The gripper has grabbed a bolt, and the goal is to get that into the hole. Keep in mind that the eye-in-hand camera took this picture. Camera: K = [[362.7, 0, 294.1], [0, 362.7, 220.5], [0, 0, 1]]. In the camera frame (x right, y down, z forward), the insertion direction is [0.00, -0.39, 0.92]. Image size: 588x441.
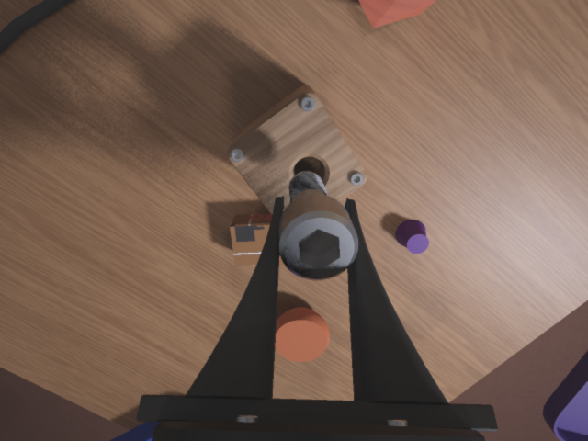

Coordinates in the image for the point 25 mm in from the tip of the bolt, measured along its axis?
(310, 208)
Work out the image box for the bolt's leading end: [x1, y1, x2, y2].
[290, 171, 322, 202]
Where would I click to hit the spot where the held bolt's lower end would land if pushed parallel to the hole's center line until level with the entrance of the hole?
(305, 174)
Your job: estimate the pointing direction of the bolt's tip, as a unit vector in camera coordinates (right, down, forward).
[-0.04, -0.42, 0.91]
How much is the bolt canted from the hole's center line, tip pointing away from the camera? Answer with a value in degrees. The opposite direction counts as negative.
-2
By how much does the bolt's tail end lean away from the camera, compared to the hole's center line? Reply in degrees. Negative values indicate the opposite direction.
2
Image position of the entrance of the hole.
(309, 173)
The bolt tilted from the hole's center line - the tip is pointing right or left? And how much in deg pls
2 degrees left
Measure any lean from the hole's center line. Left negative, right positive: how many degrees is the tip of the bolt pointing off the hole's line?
-2°
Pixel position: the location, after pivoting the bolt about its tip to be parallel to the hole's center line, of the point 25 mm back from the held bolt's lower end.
(308, 207)
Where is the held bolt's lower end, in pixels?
(306, 187)
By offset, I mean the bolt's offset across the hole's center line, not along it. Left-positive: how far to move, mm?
-2 mm
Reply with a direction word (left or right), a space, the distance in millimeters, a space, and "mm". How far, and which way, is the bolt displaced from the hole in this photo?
left 2 mm
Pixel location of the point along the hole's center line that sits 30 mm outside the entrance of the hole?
(311, 193)
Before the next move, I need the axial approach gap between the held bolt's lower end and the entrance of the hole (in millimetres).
21
